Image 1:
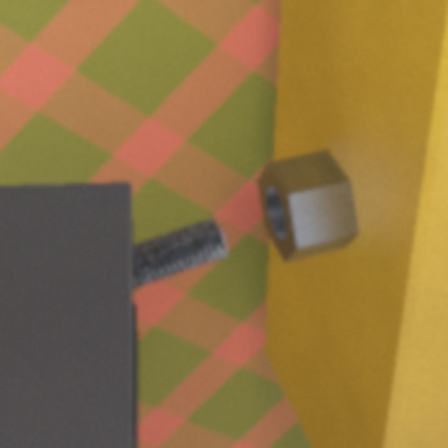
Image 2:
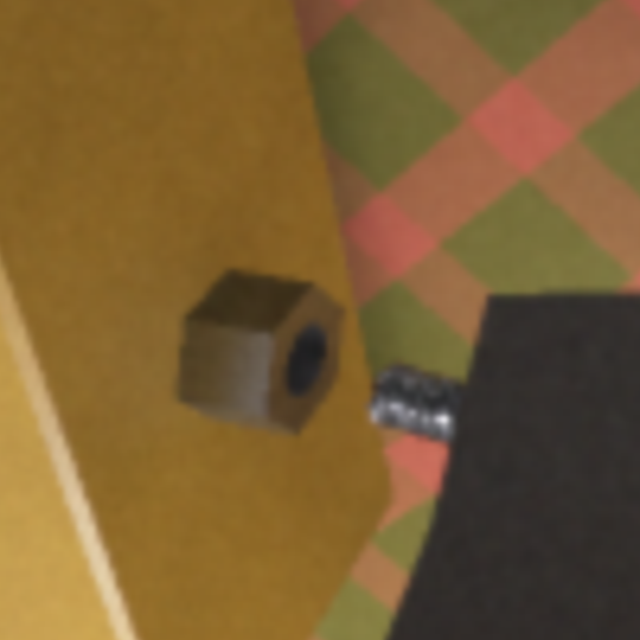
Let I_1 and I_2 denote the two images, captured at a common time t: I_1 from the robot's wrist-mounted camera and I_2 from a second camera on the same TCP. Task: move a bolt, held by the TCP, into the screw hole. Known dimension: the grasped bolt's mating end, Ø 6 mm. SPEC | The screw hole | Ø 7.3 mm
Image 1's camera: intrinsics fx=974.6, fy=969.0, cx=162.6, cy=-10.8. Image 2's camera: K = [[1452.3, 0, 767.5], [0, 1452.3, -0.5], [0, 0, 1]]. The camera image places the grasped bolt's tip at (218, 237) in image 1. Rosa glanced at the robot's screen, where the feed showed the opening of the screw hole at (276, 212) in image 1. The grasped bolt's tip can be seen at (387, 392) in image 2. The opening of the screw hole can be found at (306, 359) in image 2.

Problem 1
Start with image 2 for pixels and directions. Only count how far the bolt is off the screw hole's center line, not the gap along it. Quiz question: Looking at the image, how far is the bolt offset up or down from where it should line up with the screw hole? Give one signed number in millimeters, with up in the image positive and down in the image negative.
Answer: -2 mm
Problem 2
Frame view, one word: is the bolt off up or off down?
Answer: down
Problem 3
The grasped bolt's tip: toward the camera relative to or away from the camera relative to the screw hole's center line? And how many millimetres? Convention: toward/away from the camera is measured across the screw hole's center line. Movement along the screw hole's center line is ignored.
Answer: Toward, 1 mm
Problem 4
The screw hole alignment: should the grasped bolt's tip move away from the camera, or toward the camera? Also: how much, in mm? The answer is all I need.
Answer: Away, 1 mm
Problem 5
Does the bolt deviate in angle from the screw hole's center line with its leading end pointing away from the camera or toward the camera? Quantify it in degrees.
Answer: Away, 5 deg
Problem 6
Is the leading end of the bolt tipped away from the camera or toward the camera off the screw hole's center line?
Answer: Away
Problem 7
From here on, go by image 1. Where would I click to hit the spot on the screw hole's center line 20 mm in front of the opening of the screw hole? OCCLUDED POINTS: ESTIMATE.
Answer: (142, 244)
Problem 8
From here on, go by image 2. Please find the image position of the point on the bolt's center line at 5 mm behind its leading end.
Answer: (432, 406)
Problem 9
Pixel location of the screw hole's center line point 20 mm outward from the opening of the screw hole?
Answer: (498, 395)
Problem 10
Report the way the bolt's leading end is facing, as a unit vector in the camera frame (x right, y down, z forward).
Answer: [-0.93, -0.15, 0.34]
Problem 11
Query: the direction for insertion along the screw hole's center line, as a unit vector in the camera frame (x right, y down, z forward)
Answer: [-0.97, -0.11, 0.23]
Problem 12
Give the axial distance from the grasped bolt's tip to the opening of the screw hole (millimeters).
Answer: 10 mm
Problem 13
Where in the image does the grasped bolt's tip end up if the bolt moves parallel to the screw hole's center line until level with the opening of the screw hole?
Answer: (295, 375)
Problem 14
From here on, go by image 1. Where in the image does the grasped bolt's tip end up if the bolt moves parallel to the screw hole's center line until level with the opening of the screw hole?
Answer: (282, 222)
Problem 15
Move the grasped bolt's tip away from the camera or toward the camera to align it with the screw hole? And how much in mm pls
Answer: Away, 2 mm
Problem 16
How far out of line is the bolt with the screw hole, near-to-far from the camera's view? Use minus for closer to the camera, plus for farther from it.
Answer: -2 mm
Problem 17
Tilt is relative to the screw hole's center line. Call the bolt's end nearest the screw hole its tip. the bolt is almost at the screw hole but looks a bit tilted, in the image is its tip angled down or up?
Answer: its tip is angled up.
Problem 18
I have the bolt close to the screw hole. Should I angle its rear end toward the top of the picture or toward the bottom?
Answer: Top
